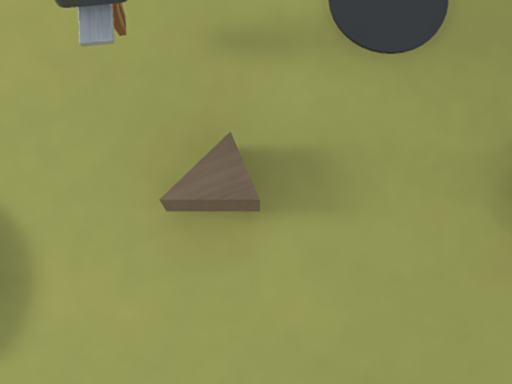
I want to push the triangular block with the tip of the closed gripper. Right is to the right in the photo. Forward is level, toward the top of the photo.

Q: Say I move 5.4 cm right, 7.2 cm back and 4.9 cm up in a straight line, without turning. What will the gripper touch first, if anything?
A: Nothing
